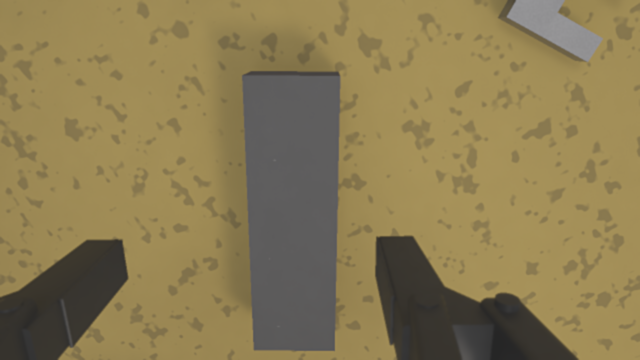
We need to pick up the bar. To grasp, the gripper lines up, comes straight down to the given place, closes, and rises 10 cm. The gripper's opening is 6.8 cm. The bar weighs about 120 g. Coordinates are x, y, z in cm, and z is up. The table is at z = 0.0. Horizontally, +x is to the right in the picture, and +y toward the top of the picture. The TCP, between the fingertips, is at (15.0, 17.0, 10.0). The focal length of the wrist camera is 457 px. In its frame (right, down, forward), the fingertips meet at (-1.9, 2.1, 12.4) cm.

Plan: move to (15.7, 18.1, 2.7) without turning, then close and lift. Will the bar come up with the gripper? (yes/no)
no

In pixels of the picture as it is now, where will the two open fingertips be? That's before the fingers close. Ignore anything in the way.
(212, 153) and (375, 150)

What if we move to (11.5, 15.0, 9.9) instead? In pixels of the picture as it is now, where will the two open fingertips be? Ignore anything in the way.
(15, 316) and (250, 314)

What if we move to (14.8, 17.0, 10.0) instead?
(118, 259) and (368, 256)

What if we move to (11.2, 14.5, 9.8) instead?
(10, 332) and (241, 330)
